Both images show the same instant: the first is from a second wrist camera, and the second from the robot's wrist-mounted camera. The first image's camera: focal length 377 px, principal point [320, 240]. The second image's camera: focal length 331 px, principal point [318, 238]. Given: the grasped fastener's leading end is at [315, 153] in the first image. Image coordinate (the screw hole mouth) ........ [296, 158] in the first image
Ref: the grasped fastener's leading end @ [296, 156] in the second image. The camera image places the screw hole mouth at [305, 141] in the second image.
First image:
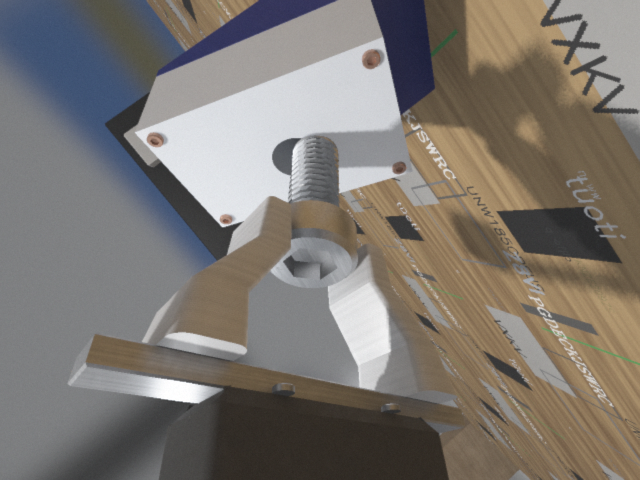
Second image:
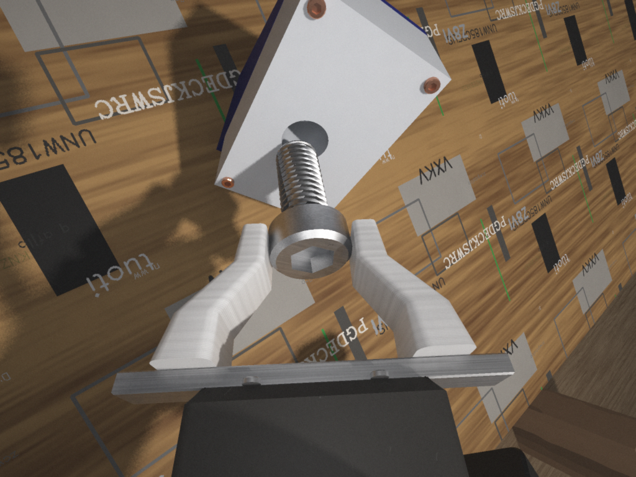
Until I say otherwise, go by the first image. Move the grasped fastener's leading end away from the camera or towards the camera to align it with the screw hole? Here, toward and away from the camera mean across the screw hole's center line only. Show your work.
The first image: tip at [315, 153], screw hole at [296, 158]
The second image: tip at [296, 156], screw hole at [305, 141]
Let g be the gap along the axis, d the offset away from the first image's camera, and s the offset to the right in the first image
s ≈ 8.3 mm
In the first image it looks -1.9 mm out along the axis: 0.65 g + 0.76 d - 0.03 s = -1.9
In the second image it looks 6.9 mm out along the axis: 0.59 g - 0.61 d + 0.53 s = 6.9
Solving: g = 1.1 mm, d = -3.1 mm
Final answer: Away
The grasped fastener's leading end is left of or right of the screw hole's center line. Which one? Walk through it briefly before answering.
Tip at [315, 153], screw hole at [296, 158]
Gap along the axis ≈ 1.1 mm
Pushed straight in, it lands at [315, 151]
Its miss has a component of 19.2 px right
Scale that way ≈ 2.32 px/mm
Offset = 19.2 / 2.32 = 8.3 mm
Final answer: Right
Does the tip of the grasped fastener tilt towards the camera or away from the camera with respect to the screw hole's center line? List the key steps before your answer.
Tip at [315, 153]
50 mm back along its center line: [311, 242]
If it were straight, that would be at [322, 247]
The difference has a component of 5.7 px towards the camera
At about 1.73 px/mm, that's 5.7 / 1.73 = 3.3 mm
Its rear end leans asin(3.3 / 50) = 4° that way, so its tip points away from the camera
Final answer: Away
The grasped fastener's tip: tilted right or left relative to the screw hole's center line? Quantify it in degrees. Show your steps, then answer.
Tip at [315, 153]
50 mm back along its center line: [311, 242]
If it were straight, that would be at [322, 247]
The difference has a component of 11.2 px left
At about 2.91 px/mm, that's 11.2 / 2.91 = 3.8 mm
Its rear end leans asin(3.8 / 50) = 4° that way, so its tip points right
Final answer: Right, 4°
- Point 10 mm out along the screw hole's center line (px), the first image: [297, 173]
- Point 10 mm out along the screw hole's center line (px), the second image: [305, 155]
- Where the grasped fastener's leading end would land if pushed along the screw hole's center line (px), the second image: [296, 155]
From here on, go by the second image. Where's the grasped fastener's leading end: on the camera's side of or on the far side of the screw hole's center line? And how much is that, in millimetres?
Far side, 7.8 mm
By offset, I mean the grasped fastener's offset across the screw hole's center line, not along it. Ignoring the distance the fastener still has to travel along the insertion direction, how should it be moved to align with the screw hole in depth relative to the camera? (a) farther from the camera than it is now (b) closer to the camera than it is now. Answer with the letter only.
b
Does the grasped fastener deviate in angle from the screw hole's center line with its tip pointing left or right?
Left
